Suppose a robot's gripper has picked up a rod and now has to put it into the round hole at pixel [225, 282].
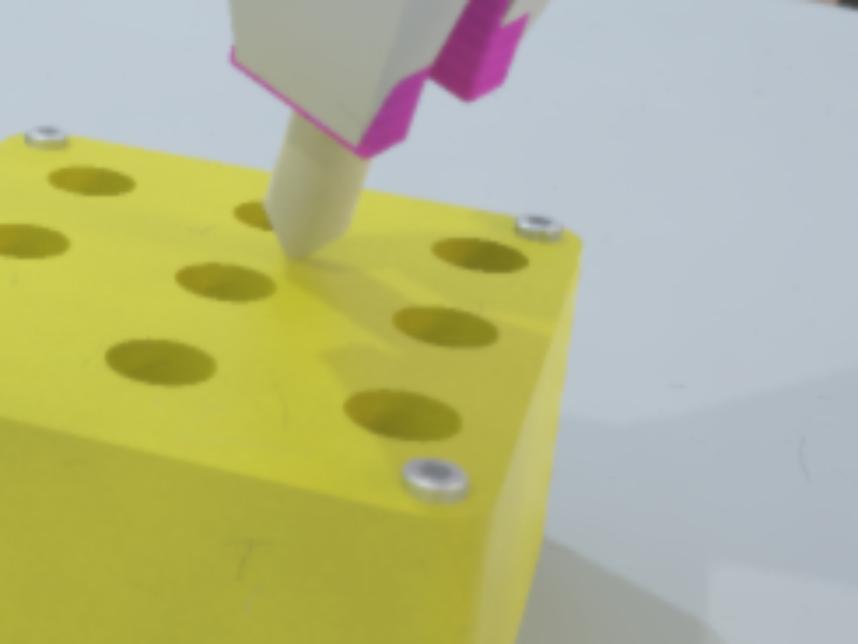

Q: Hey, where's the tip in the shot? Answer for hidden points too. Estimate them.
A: (295, 250)
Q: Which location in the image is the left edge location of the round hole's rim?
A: (175, 275)
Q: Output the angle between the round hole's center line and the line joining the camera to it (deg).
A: 69°
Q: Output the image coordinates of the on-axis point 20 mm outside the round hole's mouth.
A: (242, 108)
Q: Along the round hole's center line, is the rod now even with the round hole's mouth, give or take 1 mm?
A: yes
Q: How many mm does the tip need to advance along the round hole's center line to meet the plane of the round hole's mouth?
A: 1 mm
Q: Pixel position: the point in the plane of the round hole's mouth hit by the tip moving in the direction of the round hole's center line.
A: (294, 256)
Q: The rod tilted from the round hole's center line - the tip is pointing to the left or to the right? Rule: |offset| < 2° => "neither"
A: left
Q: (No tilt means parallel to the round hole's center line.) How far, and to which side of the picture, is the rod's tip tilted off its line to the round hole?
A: 8° to the left
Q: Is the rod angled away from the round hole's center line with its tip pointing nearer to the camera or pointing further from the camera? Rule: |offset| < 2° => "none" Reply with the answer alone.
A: further
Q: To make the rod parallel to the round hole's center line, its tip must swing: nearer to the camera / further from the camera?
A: nearer
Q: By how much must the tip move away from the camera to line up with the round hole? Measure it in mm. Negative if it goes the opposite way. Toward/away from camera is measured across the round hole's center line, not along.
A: -11
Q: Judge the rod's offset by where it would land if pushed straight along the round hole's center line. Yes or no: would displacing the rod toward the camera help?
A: Yes
